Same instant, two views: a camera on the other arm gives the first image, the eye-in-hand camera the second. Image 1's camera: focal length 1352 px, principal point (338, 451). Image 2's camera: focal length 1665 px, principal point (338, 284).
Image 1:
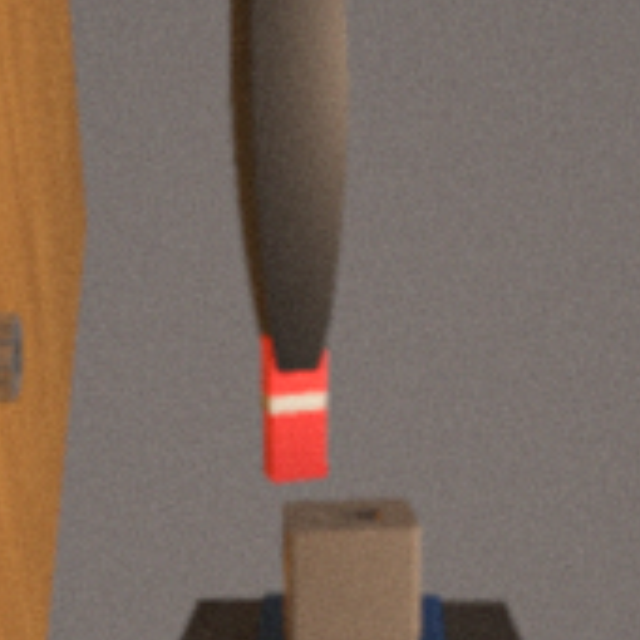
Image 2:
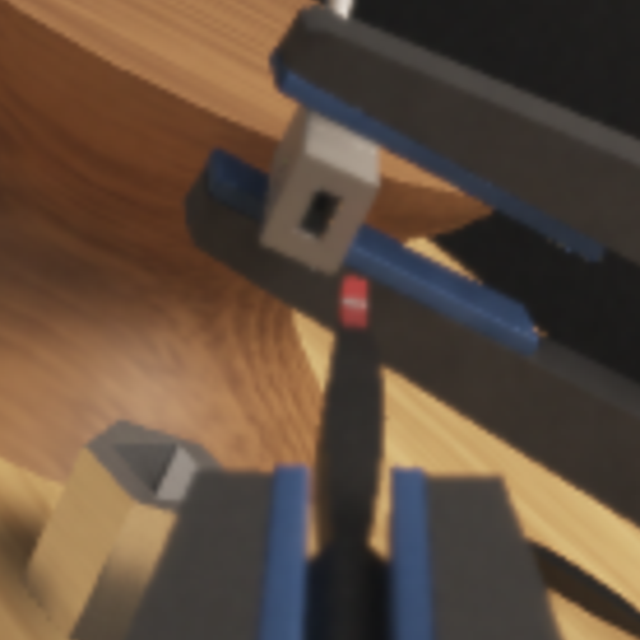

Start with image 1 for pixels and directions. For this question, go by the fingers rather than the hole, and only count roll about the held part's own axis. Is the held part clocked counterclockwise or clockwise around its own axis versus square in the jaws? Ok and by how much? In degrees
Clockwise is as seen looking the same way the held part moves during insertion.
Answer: clockwise, 8°

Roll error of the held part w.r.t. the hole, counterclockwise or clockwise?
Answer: counterclockwise

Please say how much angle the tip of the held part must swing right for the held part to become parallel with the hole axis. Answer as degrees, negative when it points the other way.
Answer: 0

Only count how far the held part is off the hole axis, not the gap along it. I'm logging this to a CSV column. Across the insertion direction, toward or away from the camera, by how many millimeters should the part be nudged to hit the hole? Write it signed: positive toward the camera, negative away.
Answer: -5.8

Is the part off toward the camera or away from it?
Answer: toward
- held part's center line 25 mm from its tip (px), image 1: (288, 111)
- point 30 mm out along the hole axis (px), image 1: (345, 104)
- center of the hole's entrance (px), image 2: (318, 214)
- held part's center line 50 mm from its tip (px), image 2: (346, 619)
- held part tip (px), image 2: (352, 297)
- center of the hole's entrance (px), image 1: (348, 514)
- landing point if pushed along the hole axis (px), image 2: (352, 277)
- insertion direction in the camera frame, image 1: [0.01, 0.97, 0.25]
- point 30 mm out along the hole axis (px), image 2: (308, 358)
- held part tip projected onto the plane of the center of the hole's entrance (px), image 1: (296, 539)
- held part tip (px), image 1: (295, 477)

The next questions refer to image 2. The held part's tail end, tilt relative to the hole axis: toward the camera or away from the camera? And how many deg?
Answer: 0°
